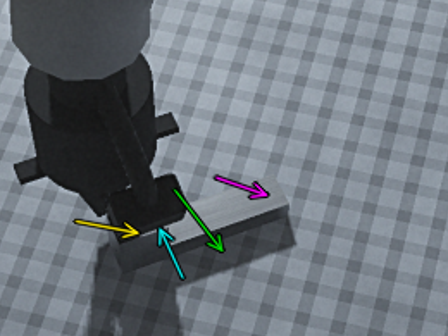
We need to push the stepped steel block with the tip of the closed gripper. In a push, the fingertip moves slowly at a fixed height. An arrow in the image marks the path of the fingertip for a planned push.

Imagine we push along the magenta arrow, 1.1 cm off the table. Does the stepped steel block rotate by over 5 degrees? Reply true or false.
true
